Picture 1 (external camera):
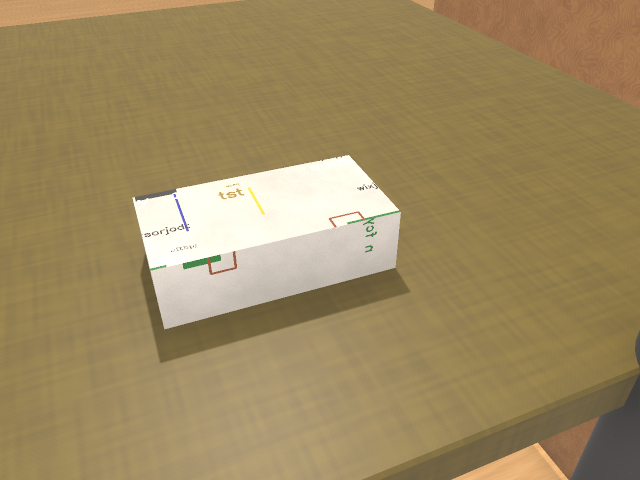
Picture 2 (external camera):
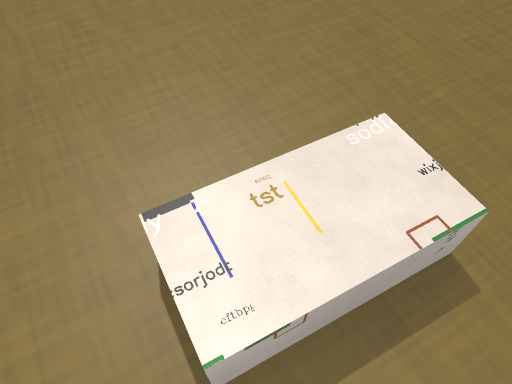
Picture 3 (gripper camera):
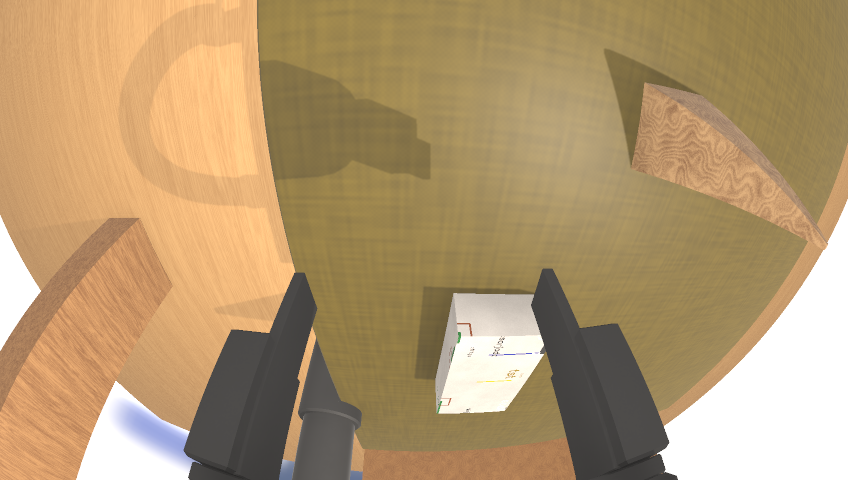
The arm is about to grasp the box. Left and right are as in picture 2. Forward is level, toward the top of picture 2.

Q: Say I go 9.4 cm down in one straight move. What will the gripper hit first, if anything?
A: The table
